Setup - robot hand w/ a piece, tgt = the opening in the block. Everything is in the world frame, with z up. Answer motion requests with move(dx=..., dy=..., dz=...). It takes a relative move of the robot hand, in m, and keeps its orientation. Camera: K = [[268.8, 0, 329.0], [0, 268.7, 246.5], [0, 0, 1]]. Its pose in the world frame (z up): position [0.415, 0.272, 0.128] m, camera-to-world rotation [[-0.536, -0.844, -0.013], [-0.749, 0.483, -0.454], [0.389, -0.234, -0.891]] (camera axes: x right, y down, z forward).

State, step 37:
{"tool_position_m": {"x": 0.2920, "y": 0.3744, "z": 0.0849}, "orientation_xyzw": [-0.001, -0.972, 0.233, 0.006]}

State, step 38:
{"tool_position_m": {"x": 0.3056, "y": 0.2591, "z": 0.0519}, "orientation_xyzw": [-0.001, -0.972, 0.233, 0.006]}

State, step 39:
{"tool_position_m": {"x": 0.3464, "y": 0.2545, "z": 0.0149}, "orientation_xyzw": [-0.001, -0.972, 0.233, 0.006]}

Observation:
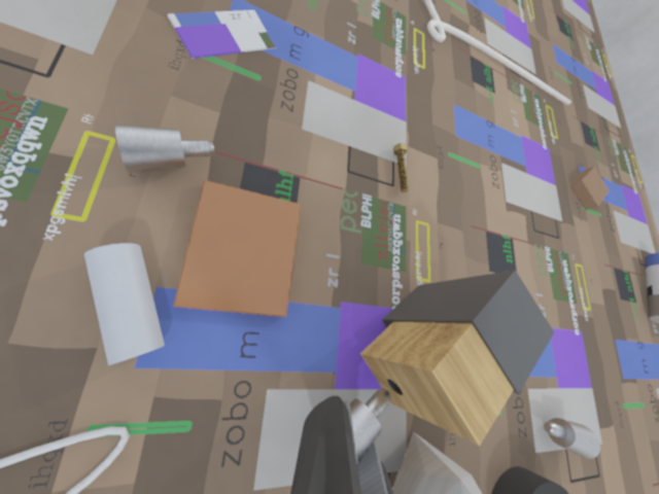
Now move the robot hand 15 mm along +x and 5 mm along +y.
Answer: move(dx=0.0150, dy=0.0050, dz=0.0000)
